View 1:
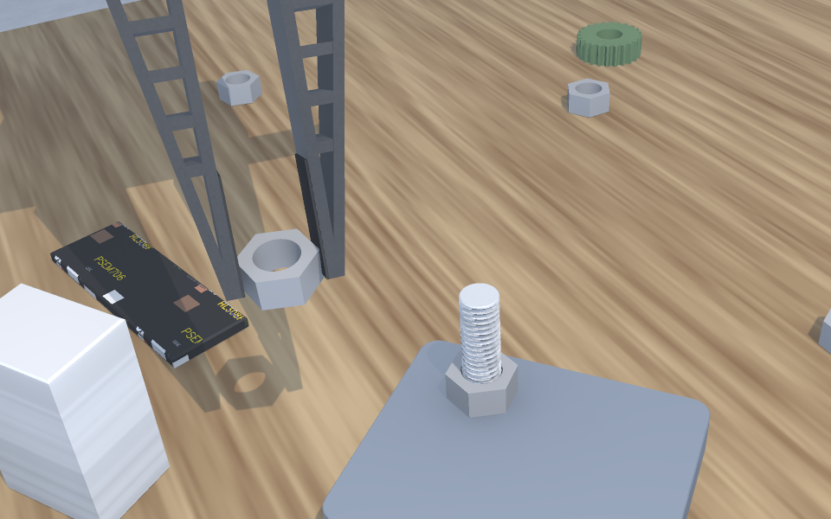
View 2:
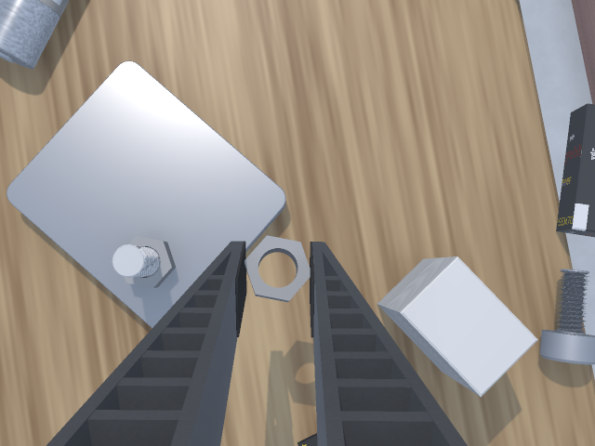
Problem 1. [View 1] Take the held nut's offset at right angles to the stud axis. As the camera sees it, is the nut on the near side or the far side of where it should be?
the near side
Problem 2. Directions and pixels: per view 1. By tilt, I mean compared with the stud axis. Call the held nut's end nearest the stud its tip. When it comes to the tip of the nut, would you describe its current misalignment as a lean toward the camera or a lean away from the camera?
Away
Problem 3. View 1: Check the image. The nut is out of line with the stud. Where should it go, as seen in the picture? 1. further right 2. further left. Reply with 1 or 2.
1
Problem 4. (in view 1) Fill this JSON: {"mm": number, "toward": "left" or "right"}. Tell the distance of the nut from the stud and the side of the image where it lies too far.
{"mm": 44.4, "toward": "left"}
